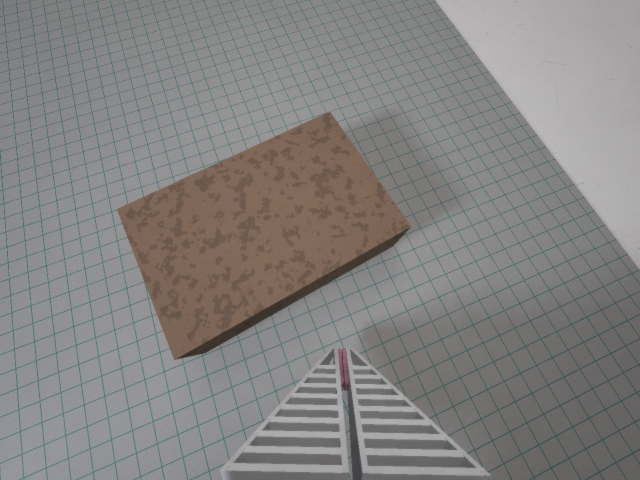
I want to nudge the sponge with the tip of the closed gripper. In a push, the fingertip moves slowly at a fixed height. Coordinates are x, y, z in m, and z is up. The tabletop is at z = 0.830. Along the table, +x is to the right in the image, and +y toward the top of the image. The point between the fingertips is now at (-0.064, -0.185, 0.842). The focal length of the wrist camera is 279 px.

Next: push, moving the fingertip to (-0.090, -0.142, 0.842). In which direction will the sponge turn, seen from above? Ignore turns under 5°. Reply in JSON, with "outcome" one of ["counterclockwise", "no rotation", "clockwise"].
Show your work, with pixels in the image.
The push goes from (341, 352) to (281, 250).
In the image, it goes mostly up.
The center of mass is at (269, 229).
The push's line passes through the center of mass.
Pushing up, through the center of mass, slides it with almost no turn.
Answer: {"outcome": "no rotation"}
